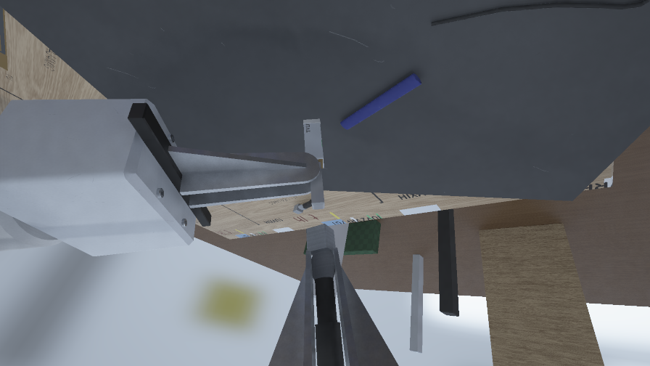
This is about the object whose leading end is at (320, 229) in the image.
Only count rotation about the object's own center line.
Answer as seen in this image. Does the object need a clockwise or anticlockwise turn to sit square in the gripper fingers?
clockwise
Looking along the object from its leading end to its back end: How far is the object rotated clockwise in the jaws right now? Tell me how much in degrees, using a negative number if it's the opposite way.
+26
